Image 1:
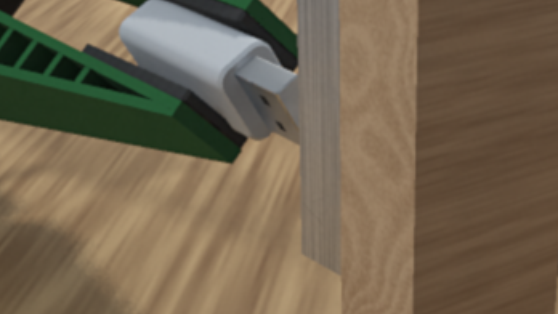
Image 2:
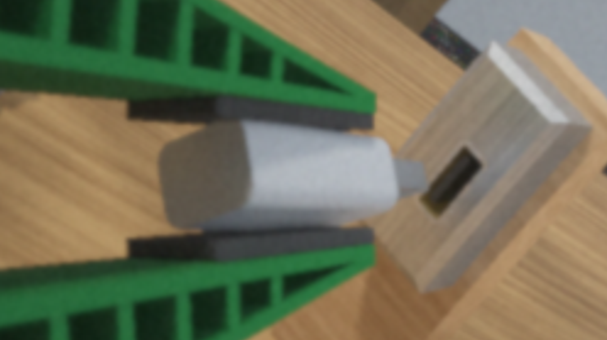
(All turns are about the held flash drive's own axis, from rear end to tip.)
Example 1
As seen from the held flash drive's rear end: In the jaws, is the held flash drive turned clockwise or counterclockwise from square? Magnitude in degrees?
Counterclockwise, 15°
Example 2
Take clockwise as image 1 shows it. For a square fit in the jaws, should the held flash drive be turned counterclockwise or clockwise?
Counterclockwise
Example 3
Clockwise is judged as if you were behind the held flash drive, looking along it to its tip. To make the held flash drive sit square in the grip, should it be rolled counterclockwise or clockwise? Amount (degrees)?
Clockwise, 15°
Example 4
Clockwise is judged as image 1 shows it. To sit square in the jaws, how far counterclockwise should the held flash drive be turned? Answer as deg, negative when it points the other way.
15
